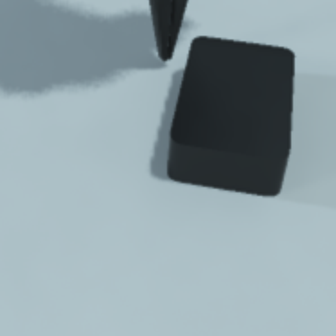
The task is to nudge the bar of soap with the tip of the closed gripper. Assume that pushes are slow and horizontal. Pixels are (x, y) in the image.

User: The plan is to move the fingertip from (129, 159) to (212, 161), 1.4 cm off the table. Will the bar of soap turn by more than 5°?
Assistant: Yes.
